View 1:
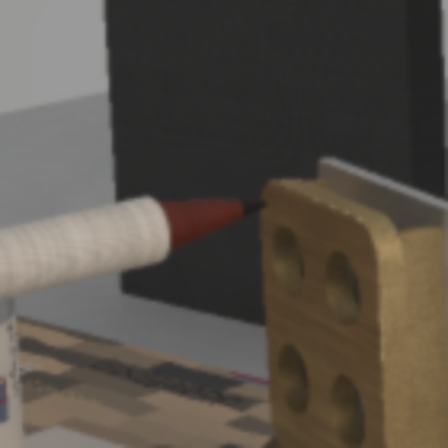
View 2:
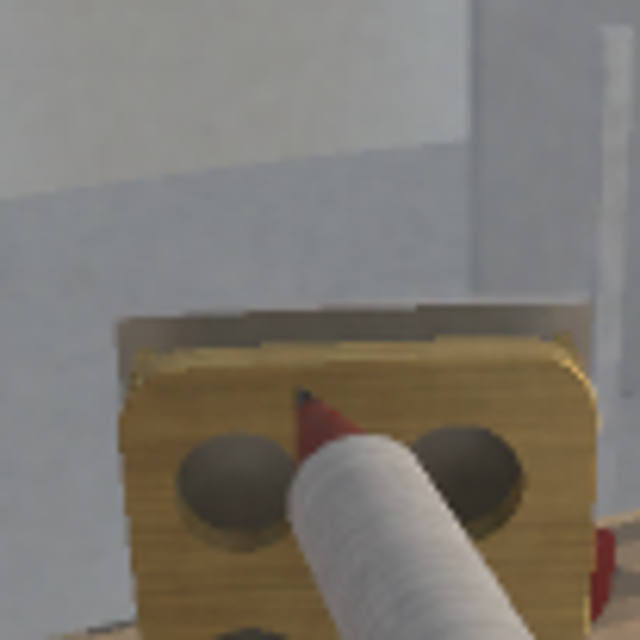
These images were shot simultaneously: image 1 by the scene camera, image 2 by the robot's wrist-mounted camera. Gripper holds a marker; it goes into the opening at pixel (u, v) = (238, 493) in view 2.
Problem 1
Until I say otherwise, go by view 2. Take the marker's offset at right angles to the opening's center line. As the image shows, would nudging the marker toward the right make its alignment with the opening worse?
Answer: Yes
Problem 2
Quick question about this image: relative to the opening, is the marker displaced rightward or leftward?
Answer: It's displaced rightward.
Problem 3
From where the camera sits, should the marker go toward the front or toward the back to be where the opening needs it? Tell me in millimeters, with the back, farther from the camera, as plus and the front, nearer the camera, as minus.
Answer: +22 mm
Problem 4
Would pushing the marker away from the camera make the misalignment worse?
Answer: No
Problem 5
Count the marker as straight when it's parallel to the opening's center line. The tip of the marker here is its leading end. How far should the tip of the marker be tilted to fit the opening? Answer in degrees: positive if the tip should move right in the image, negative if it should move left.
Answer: +12°
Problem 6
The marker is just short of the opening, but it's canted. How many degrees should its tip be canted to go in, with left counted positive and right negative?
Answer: -12°
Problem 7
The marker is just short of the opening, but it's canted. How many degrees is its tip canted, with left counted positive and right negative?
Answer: +12°
